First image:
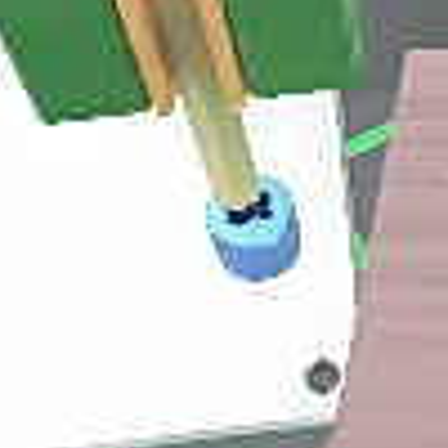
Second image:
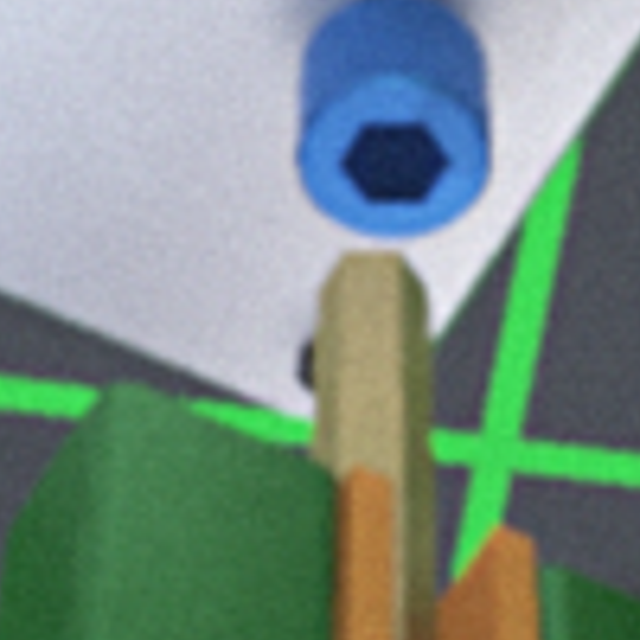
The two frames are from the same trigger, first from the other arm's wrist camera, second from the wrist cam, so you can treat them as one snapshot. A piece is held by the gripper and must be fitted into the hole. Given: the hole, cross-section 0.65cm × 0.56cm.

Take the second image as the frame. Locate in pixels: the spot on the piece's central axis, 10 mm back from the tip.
(372, 415)

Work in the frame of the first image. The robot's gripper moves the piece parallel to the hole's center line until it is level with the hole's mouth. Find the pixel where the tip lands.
(249, 225)

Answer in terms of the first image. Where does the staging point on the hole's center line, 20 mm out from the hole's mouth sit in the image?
(218, 114)

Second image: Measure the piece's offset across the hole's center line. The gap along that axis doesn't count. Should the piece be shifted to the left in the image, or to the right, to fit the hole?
It should be shifted to the right.

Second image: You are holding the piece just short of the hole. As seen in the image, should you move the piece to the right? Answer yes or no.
Yes

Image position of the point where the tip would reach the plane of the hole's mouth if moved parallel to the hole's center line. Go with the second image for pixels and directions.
(373, 193)

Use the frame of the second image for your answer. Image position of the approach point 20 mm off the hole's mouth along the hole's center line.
(395, 413)

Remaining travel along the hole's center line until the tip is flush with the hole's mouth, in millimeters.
8 mm

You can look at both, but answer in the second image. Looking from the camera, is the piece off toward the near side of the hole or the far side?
Far side

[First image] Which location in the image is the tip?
(238, 191)

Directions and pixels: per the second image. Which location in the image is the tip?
(373, 285)

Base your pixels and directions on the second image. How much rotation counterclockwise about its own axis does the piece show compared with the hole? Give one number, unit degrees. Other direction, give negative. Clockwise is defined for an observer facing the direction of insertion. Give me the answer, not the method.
0

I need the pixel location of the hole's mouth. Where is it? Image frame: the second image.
(394, 163)

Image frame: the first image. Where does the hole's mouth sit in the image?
(248, 209)

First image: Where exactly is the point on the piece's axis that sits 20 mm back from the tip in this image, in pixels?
(206, 90)
